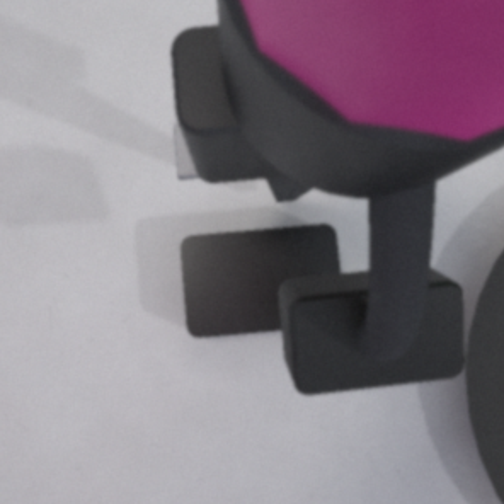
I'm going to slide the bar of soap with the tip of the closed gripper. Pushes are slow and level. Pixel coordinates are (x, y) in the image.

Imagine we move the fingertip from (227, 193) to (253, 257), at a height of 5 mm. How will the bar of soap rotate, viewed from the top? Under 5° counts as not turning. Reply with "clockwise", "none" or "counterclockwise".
none
